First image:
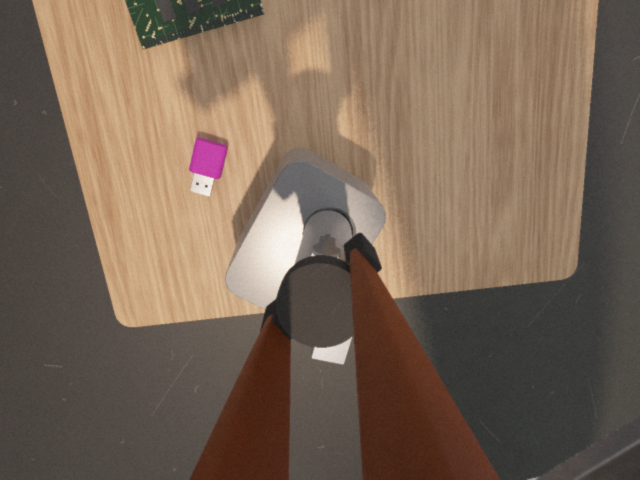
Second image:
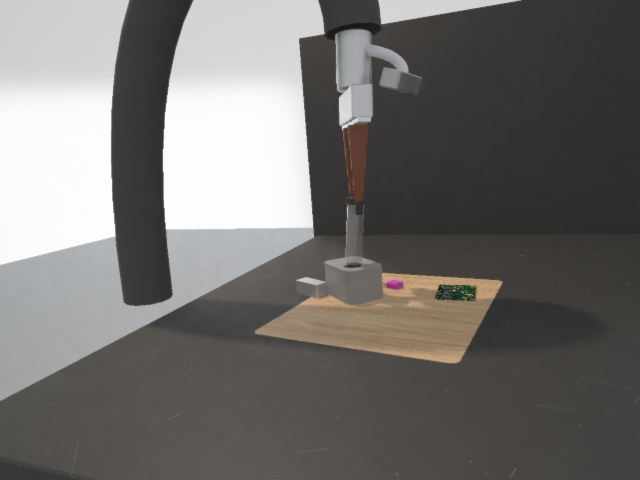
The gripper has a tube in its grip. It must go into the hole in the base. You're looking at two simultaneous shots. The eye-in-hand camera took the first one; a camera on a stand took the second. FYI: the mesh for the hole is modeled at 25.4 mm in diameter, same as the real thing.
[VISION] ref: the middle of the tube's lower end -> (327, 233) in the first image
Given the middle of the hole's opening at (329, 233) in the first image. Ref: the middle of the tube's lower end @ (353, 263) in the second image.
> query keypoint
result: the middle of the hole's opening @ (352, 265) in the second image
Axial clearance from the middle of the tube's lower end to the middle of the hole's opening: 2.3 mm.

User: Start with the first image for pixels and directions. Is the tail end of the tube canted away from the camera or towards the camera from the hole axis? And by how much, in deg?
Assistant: 4° towards
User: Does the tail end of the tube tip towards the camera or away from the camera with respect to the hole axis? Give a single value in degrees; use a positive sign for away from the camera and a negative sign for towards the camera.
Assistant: -4
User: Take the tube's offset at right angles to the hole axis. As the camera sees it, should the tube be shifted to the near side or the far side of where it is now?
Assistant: the far side
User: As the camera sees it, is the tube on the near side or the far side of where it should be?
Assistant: the near side
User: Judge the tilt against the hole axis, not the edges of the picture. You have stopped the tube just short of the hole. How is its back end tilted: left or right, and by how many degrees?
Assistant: Left, 4°
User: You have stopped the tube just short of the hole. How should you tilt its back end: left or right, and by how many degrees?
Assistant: Right, 4°
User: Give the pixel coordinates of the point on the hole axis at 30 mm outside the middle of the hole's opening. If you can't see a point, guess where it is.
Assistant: (333, 253)
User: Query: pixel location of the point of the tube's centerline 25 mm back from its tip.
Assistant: (326, 246)
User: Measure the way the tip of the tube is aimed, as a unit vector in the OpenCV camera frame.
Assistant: [0.04, -0.25, 0.97]
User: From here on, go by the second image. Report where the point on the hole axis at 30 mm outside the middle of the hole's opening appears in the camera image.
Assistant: (351, 245)
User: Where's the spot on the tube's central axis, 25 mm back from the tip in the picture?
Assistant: (354, 247)
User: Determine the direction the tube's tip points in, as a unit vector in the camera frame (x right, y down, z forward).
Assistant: [-0.03, 0.99, 0.15]
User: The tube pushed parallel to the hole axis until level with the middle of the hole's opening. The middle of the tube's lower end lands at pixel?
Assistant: (353, 265)
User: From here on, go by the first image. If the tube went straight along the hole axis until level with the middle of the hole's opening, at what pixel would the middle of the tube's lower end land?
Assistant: (327, 231)
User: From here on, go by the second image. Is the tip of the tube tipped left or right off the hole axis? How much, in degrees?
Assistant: 6° left
